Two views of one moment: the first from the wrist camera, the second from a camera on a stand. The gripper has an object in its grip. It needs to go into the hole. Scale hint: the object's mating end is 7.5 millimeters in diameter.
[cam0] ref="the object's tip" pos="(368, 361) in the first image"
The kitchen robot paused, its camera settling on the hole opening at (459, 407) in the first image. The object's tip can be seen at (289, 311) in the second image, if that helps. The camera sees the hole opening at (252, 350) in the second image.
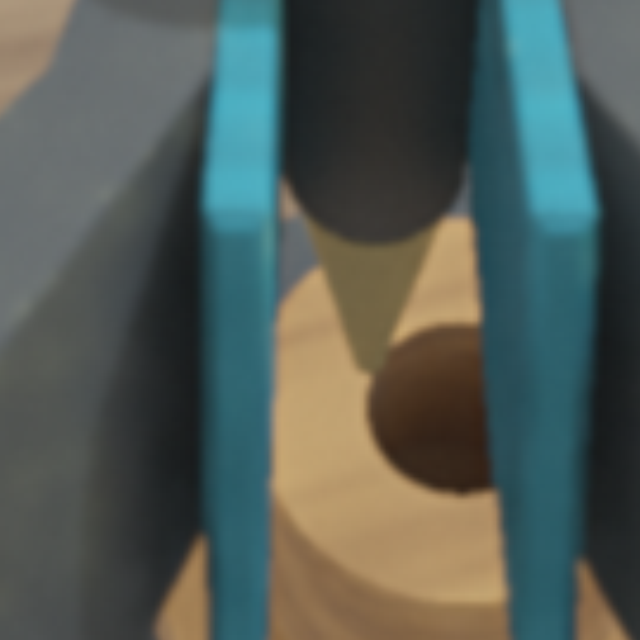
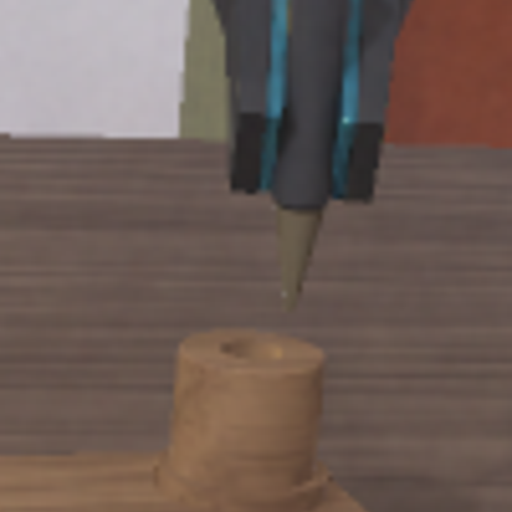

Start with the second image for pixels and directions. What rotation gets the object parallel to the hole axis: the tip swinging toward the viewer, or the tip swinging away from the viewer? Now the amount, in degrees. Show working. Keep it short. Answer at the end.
If it were straight, the object would be seen about 75° from end-on
It's seen about 68° from end-on
Its back end leans 75 - 68 = 7° toward the viewer, so its tip points away from the viewer
Answer: 7° toward
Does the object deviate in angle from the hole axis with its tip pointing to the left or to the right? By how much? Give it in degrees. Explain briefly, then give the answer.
Tip at (289, 311)
30 mm back along its center line: (309, 118)
If it were straight, that would be at (307, 111)
The difference has a component of 2.6 px to the right
At about 6.94 px/mm, that's 2.6 / 6.94 = 0.4 mm
Its back end leans asin(0.4 / 30) = 1° that way, so its tip points to the left
Answer: 1° left
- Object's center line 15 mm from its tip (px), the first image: (373, 198)
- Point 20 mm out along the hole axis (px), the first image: (480, 241)
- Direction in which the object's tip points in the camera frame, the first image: [0.00, 0.59, 0.81]
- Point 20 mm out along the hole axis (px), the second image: (264, 218)
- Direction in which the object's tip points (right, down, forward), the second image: [-0.10, 0.94, 0.33]
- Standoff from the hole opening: 6.3 mm
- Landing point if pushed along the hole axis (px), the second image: (285, 352)
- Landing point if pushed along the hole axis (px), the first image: (364, 409)
